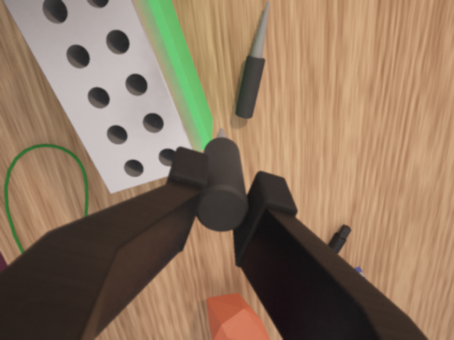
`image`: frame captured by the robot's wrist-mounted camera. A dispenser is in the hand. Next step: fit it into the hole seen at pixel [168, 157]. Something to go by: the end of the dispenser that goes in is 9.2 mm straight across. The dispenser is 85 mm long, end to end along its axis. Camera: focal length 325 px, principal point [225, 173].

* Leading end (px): [221, 129]
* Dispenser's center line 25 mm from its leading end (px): [221, 144]
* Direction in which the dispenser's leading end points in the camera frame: [-0.01, -0.39, 0.92]
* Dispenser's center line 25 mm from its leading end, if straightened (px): [222, 147]
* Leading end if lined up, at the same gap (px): [167, 159]
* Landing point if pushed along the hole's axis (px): [221, 127]
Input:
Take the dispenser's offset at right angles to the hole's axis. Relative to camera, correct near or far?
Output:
Far
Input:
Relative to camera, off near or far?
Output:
Near
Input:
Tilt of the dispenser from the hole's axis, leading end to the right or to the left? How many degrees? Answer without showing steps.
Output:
Right, 1°
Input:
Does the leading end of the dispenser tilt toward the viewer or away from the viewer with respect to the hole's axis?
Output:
Away
